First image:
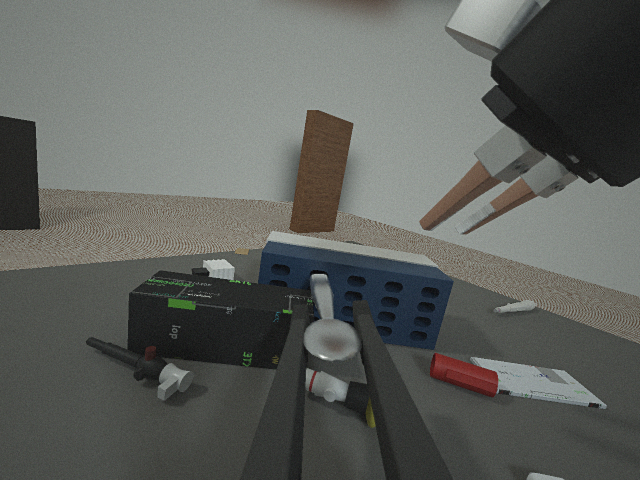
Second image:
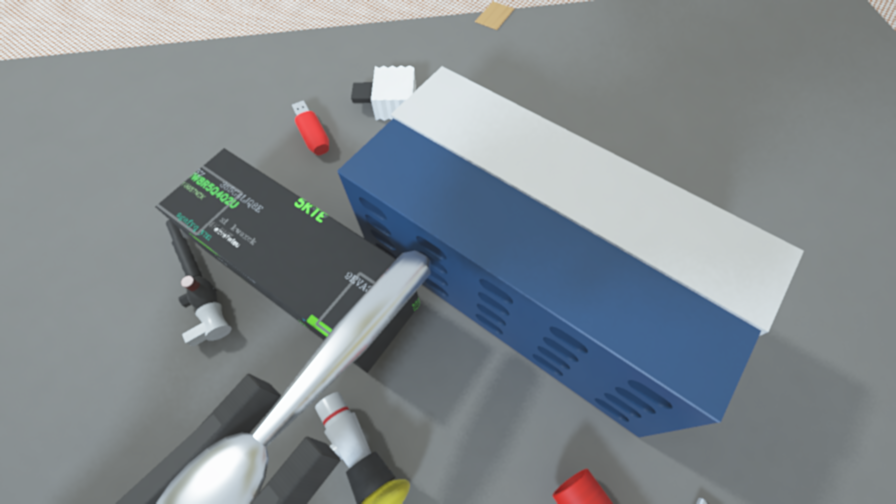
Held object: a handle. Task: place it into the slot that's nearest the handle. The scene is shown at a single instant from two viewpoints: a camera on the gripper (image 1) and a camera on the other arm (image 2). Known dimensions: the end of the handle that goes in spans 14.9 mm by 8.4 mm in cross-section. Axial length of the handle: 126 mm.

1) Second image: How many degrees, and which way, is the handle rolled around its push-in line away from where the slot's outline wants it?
9° counterclockwise.
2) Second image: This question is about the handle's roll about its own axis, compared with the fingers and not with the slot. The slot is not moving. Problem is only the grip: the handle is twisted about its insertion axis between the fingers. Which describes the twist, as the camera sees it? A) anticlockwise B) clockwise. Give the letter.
B
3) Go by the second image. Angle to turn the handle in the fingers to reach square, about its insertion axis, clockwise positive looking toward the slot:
-5°
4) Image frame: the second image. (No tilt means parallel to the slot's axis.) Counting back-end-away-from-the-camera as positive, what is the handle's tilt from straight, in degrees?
-6 degrees
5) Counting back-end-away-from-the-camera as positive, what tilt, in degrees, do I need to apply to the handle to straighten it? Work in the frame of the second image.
6 degrees
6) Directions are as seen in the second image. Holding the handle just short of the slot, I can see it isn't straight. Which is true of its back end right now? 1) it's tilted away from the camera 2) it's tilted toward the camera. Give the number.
2
